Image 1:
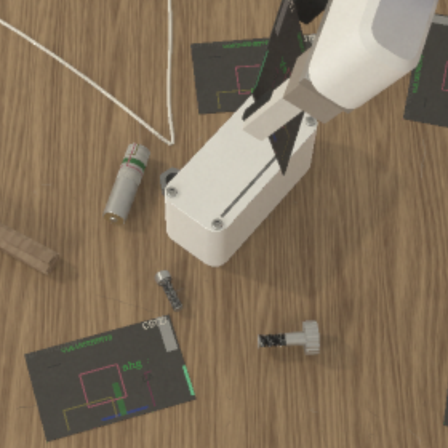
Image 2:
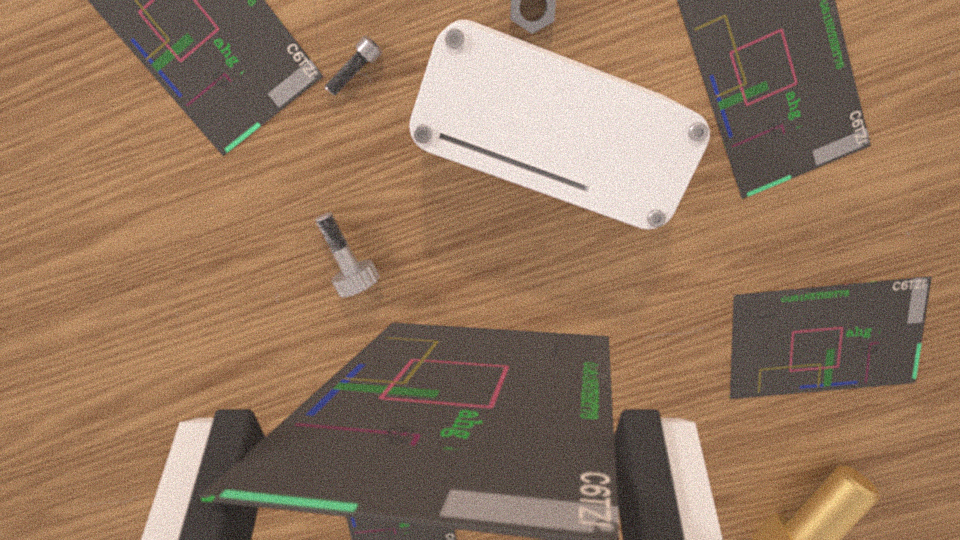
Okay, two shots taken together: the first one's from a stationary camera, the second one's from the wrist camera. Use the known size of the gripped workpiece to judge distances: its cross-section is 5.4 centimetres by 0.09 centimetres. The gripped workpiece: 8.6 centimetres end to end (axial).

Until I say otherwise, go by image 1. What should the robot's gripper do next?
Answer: Tilt the gripped workpiece's tail end 12.3° to the right and 7.5° further from the camera, pivoting on its tip. Turn it 20.0° clockwise, as seen from its tail end. Move the gripped workpiece 21.5 mm to the left and 12.2 mm further from the camera. Then push it straight in.
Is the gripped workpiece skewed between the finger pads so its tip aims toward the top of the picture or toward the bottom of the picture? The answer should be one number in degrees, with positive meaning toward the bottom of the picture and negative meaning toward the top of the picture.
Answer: -9.7
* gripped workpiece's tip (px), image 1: (299, 126)
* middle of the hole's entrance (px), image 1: (251, 183)
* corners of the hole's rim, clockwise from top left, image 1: (279, 150), (282, 152), (223, 217), (220, 215)
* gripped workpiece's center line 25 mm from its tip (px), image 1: (291, 103)
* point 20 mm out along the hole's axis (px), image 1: (253, 165)
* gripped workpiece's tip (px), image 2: (497, 330)
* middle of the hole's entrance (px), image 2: (515, 162)
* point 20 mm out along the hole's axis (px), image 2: (518, 177)
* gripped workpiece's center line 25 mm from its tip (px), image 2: (480, 363)
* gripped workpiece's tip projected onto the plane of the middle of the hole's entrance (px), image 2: (492, 227)
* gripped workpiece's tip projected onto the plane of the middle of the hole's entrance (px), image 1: (287, 206)
